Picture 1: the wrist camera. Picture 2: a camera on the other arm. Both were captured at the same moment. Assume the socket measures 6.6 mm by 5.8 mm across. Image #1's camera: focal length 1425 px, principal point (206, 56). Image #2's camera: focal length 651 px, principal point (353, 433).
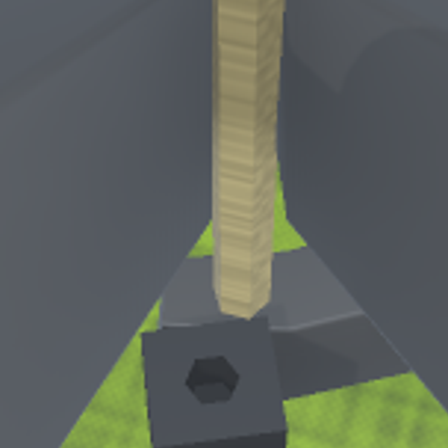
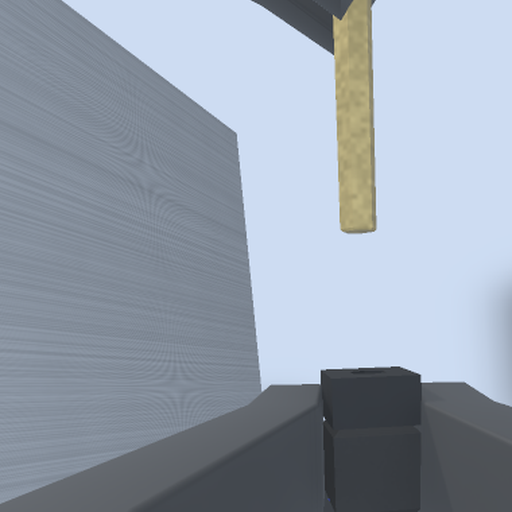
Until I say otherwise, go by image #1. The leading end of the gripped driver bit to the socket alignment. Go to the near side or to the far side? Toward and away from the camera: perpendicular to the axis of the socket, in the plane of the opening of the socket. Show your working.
Image #1: tip at (241, 295), socket at (212, 379)
Image #2: tip at (358, 231), socket at (368, 372)
Let g be the gap along the axis, d the offset away from image #1's camera, and s the offset to the right in image #1
s ≈ 3.1 mm
In image #1 it looks 8.6 mm out along the axis: 0.42 g + 0.91 d - 0.02 s = 8.6
In image #2 it looks 22.5 mm out along the axis: 0.99 g - 0.1 s = 22.5
Solving: g = 23.0 mm, d = -1.1 mm
So: Far side
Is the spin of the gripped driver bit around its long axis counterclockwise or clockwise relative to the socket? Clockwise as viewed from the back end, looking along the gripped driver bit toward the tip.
Clockwise
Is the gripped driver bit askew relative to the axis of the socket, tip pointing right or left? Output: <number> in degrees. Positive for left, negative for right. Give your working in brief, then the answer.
Tip at (241, 295)
30 mm back along its center line: (244, 131)
If it were straight, that would be at (247, 130)
The difference has a component of 2.7 px left
At about 11.33 px/mm, that's 2.7 / 11.33 = 0.2 mm
Its back end leans asin(0.2 / 30) = 0° that way
So: 0
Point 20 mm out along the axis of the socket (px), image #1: (212, 298)
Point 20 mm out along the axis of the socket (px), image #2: (365, 251)
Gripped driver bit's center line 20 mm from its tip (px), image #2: (354, 97)
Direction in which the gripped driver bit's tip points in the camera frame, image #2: [0.03, 0.98, 0.19]
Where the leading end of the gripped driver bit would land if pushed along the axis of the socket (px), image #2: (361, 374)
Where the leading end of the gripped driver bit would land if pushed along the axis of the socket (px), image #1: (238, 389)
